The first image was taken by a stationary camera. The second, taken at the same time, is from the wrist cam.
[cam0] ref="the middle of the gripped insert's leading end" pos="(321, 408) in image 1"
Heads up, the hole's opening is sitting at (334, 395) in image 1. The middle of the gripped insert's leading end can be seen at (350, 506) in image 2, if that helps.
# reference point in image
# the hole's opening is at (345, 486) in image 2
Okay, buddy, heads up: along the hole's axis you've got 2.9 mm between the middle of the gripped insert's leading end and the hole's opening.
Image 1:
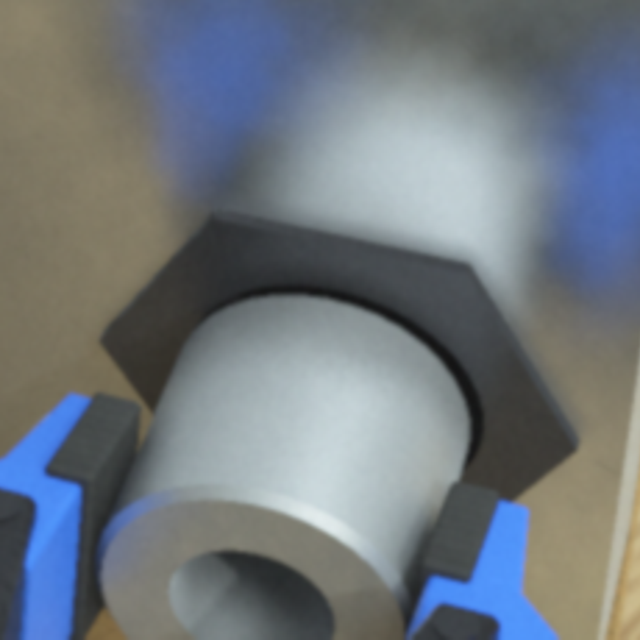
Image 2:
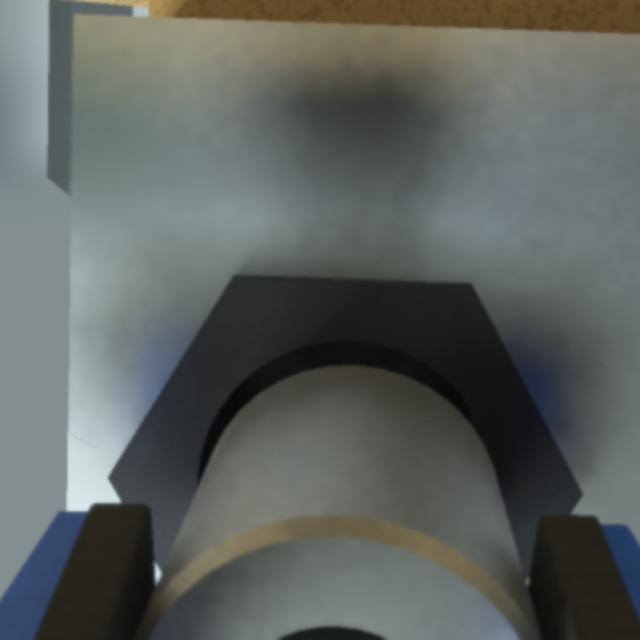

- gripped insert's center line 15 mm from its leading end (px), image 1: (286, 508)
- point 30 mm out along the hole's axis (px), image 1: (253, 611)
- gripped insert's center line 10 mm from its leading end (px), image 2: (346, 565)
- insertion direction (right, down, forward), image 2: [0.00, -0.05, 1.00]
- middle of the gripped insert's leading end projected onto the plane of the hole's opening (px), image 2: (350, 493)
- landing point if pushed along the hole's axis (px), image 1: (328, 389)
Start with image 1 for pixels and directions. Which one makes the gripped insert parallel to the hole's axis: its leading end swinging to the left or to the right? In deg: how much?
right, 1 deg
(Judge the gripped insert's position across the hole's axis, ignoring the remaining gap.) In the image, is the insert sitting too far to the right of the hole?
No
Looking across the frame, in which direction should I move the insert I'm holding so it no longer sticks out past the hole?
To the right.
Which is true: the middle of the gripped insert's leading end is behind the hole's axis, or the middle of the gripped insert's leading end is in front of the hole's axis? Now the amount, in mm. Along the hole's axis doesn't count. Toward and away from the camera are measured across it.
in front, 1 mm
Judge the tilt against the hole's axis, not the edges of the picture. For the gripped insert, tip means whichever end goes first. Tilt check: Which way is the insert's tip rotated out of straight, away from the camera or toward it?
The tip is rotated 4° away from the camera.
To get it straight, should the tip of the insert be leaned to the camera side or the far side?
Lean it 4° to the camera side.
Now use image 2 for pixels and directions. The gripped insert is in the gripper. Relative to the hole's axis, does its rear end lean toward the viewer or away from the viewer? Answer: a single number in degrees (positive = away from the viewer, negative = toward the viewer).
3
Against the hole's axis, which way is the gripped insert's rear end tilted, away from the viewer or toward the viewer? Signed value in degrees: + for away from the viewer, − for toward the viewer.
3
